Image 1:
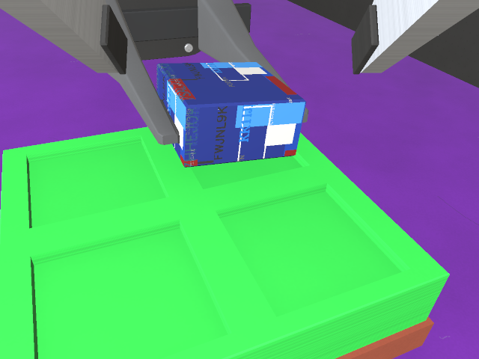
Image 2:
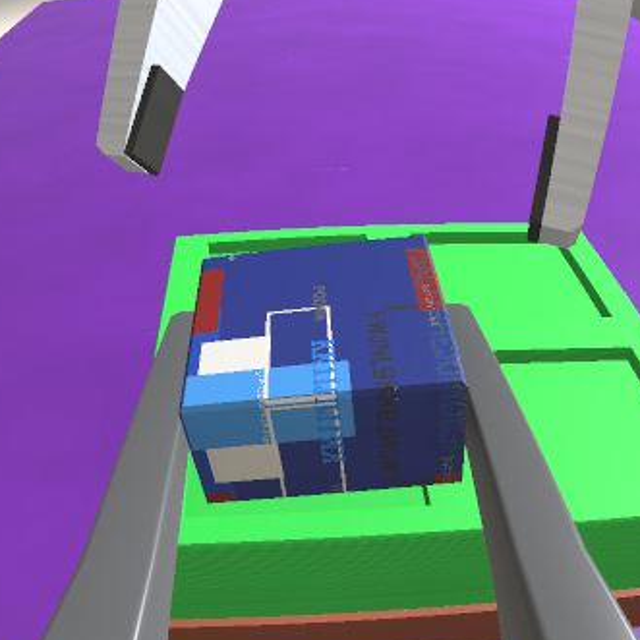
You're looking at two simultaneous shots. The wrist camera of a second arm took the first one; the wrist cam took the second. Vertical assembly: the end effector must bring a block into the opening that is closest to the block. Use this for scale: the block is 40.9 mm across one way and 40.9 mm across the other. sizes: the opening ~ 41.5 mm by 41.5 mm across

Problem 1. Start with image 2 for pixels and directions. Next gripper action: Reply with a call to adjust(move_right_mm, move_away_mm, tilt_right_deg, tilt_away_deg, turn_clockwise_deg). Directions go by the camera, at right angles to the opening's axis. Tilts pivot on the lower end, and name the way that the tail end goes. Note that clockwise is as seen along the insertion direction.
adjust(-5.3, 1.0, 5, 3, -2)
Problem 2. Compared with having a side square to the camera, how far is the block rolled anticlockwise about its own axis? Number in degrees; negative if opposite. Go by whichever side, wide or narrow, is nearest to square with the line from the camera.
-3
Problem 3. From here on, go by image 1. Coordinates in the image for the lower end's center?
(222, 135)
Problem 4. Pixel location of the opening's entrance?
(236, 146)
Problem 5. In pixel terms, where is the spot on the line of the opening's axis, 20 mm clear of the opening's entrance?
(238, 99)
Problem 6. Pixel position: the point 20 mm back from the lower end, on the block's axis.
(227, 84)
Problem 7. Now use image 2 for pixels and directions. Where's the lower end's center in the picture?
(329, 407)
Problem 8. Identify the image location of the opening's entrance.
(300, 426)
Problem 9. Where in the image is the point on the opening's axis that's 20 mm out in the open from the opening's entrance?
(296, 337)
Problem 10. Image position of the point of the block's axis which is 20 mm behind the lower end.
(317, 317)
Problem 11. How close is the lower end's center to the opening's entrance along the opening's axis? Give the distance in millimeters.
5.4 mm
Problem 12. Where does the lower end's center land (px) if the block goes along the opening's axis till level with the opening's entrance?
(329, 430)
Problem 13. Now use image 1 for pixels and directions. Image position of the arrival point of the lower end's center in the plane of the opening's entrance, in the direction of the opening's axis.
(222, 147)
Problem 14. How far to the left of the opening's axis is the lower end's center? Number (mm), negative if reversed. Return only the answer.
5.4
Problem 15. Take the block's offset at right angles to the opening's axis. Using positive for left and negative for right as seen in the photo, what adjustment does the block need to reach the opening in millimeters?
-5.4 mm
